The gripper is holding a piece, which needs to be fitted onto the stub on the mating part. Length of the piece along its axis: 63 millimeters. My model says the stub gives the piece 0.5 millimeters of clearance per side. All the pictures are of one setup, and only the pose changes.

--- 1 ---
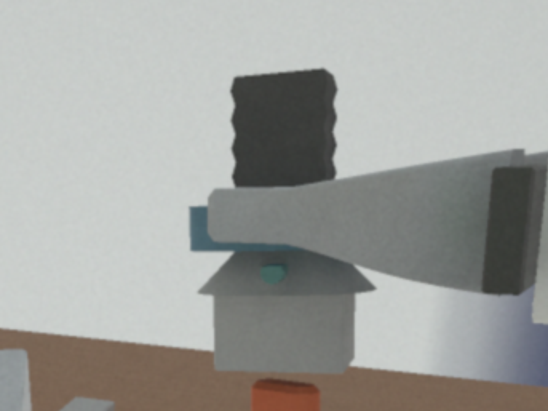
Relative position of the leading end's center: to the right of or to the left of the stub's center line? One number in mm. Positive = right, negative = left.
0
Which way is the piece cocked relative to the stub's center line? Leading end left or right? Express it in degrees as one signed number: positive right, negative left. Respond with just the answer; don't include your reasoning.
0
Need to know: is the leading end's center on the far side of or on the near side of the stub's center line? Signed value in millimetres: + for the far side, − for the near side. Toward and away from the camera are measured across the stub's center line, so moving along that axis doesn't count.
0
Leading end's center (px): (285, 364)
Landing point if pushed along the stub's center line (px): (285, 382)

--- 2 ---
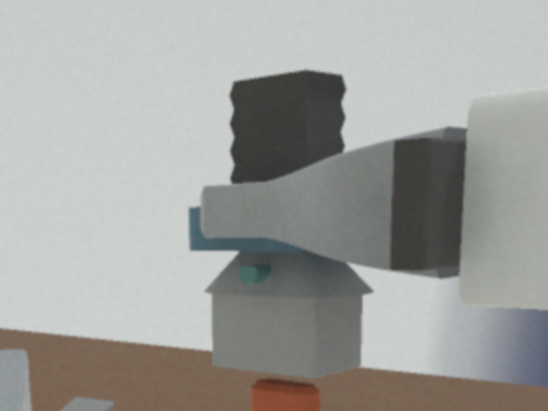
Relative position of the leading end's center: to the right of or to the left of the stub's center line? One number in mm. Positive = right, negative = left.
0
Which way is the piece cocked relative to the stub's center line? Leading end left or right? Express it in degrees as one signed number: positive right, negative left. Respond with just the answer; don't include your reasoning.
0
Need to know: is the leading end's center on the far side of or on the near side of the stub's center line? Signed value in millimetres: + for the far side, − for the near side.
0
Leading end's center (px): (285, 365)
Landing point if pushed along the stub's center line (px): (285, 382)

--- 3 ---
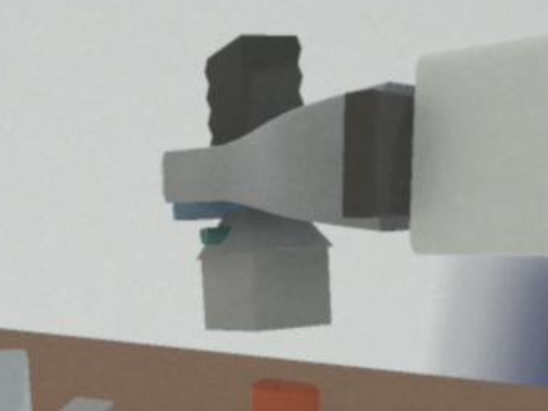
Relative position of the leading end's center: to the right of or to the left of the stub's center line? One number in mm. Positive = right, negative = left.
-5
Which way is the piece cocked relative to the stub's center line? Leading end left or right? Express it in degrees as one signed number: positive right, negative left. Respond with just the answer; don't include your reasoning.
3
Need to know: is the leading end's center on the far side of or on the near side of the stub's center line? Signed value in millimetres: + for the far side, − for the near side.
4
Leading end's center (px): (265, 327)
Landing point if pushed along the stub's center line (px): (265, 379)

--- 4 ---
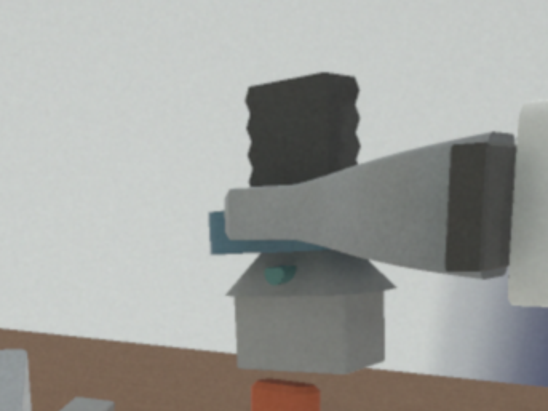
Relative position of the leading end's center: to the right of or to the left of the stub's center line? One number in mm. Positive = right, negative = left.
6
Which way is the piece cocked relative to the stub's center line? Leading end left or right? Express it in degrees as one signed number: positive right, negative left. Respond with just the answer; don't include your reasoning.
2
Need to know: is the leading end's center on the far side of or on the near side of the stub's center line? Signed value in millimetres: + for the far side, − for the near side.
3
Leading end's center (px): (310, 364)
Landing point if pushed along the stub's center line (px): (310, 380)

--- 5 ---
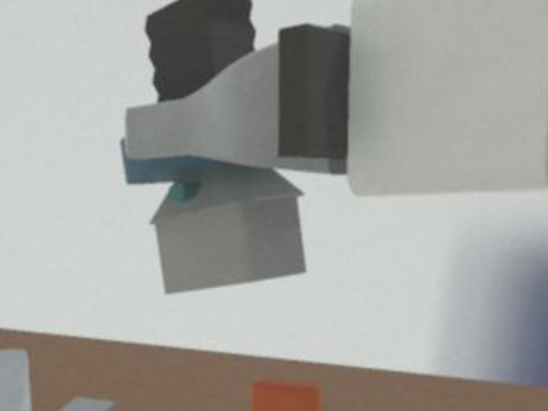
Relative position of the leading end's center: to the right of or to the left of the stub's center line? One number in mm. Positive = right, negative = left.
-12
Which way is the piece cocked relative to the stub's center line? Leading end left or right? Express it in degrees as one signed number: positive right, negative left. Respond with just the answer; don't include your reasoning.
8
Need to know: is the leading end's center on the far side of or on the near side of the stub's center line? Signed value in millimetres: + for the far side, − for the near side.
5
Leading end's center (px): (234, 284)
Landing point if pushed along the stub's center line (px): (234, 378)

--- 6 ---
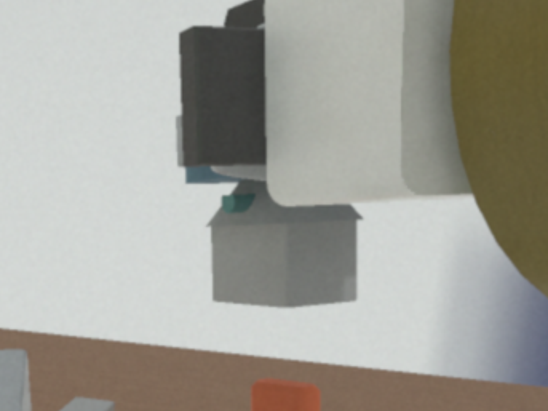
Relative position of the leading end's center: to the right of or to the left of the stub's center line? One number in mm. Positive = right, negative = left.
-1
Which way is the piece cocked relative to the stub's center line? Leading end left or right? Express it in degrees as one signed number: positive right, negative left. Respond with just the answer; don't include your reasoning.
1
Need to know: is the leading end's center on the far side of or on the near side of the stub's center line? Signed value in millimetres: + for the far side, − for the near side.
-2
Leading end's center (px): (282, 301)
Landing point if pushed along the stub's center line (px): (281, 384)

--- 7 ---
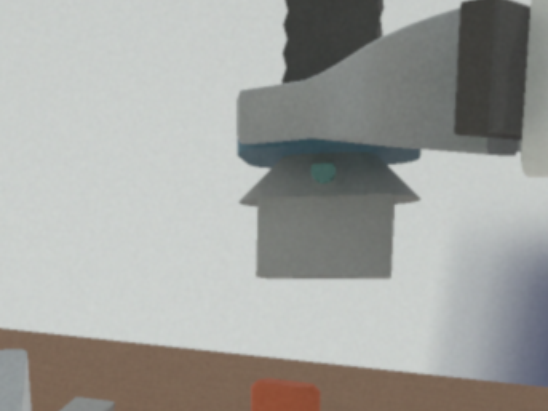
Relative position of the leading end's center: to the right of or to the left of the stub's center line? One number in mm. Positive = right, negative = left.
9
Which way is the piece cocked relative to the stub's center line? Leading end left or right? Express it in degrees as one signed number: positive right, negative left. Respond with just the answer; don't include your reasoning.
-1
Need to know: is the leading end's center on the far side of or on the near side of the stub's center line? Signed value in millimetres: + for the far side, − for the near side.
5
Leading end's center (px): (324, 278)
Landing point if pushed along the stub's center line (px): (323, 379)

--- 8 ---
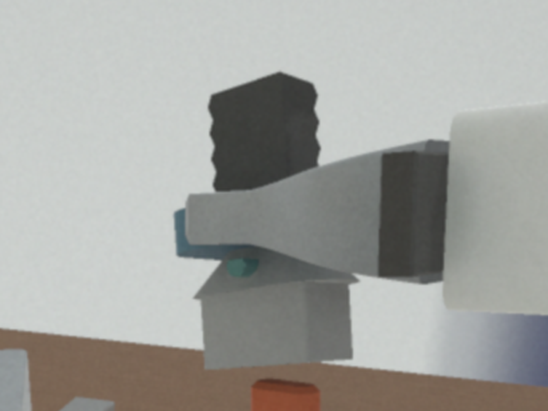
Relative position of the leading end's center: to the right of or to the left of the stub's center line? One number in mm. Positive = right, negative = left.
-2
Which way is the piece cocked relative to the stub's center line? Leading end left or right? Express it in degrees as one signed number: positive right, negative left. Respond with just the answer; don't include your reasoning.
4
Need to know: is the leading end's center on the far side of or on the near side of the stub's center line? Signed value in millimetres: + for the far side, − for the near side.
0
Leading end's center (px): (278, 364)
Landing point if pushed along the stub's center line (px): (277, 383)
